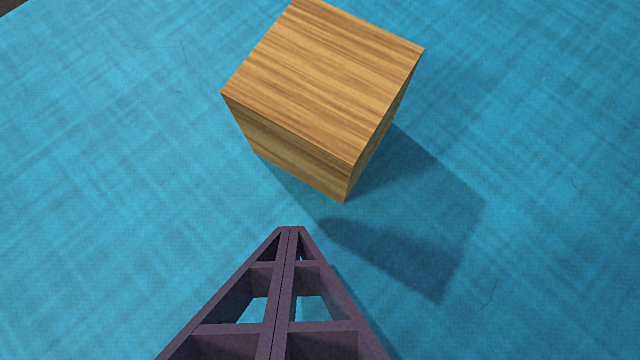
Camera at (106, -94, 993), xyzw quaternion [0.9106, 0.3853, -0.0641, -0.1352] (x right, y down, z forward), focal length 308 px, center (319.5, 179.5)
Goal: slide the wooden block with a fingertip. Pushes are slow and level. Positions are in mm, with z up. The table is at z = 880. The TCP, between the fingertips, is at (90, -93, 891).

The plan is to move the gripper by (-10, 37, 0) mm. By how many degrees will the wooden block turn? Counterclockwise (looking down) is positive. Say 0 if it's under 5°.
30

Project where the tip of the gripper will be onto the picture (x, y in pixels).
(347, 146)
